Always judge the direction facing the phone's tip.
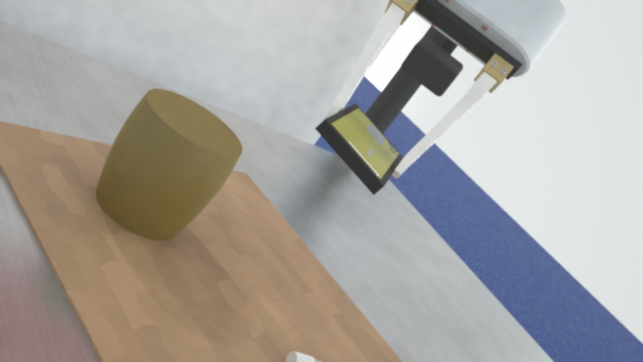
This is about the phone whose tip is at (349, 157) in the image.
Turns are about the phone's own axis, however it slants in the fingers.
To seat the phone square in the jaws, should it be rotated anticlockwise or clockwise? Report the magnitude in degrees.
anticlockwise, 11°
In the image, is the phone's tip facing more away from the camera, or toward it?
toward
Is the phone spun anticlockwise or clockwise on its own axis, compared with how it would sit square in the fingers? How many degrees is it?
clockwise, 11°
